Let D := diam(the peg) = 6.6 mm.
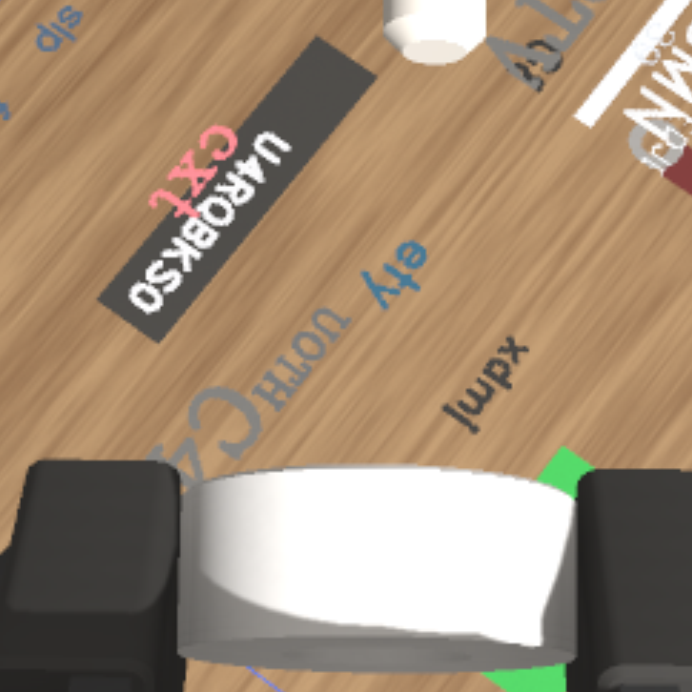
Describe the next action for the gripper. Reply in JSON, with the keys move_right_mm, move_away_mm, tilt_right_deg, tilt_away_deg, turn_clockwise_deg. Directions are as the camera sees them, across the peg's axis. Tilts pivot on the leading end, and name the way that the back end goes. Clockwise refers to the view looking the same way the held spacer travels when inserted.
{"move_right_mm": 3.2, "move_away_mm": -1.6, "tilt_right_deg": 0, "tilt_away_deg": 1, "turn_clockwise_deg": 0}
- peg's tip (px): (434, 52)
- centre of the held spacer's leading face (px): (379, 500)
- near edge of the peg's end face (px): (434, 39)
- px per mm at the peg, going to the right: 15.8
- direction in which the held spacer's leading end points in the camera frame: [0.01, -0.99, 0.15]
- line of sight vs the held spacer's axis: 80°
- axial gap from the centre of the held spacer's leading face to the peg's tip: 28.5 mm
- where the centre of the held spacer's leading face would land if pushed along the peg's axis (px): (384, 61)
